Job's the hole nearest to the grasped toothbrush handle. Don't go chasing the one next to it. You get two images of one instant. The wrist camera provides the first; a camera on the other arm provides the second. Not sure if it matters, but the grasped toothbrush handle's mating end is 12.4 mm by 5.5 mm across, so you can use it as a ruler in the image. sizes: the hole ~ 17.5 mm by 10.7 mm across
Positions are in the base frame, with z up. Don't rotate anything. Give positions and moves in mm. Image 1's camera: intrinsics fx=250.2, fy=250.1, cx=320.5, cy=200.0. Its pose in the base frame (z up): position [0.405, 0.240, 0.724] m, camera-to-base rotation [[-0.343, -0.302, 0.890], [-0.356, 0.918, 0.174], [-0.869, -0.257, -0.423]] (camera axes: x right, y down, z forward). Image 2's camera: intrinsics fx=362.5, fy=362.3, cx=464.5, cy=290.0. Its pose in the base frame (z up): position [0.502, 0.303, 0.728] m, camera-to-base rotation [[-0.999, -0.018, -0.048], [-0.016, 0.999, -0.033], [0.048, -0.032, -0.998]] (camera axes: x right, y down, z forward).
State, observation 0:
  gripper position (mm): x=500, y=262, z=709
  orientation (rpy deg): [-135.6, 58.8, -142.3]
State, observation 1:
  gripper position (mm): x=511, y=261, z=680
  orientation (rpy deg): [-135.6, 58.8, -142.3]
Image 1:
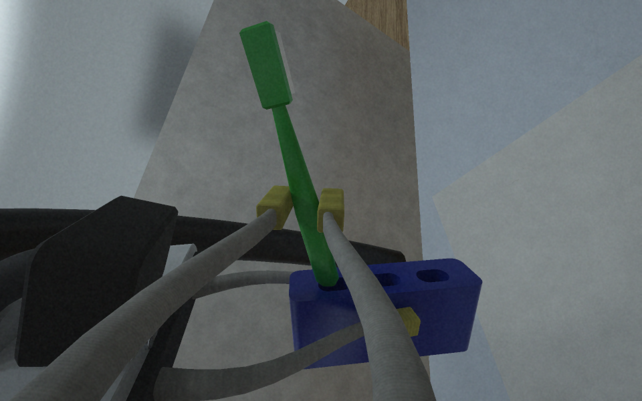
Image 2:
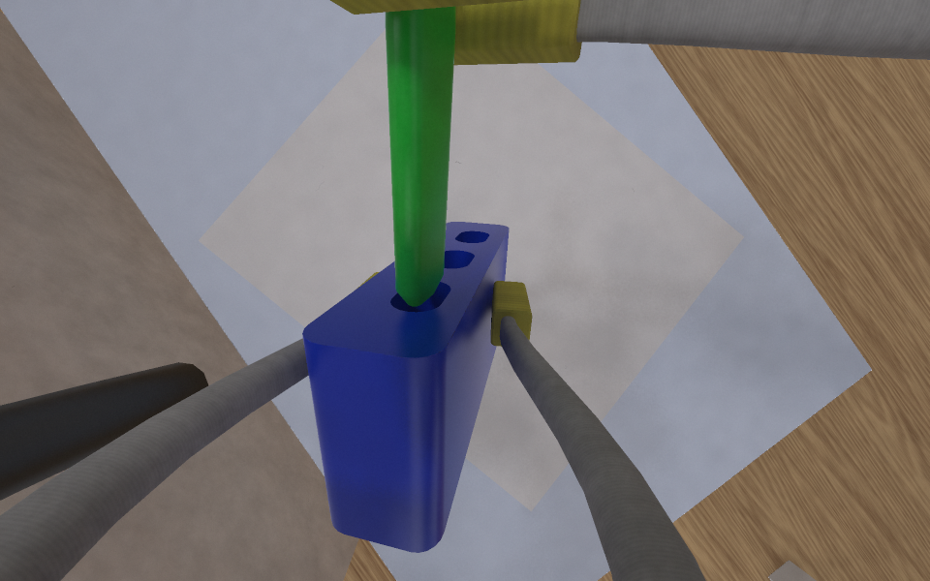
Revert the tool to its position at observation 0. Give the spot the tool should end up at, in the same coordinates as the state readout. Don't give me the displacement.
x=500, y=262, z=709
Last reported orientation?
[-135.6, 58.8, -142.3]
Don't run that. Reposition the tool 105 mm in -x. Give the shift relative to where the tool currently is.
x=-105, y=0, z=0
